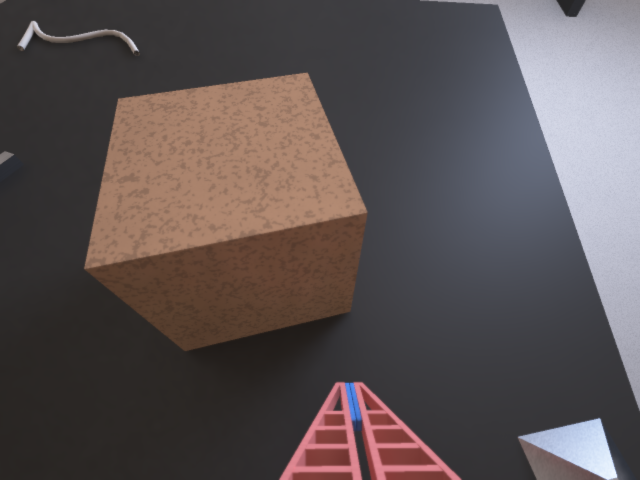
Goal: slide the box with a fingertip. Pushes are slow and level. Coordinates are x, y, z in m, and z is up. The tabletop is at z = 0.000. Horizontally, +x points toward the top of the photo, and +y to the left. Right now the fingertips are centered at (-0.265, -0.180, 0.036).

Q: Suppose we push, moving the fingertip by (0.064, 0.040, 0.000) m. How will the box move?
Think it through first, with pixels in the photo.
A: The push goes from (349, 387) to (267, 258).
In the photo, it goes mostly up.
The center of mass is at (244, 214). Projected to the push's height, it's at (248, 226).
The push's line passes through the center of mass.
Pushing up, through the center of mass, slides it with almost no turn.
Answer: It slides along with almost no turn.
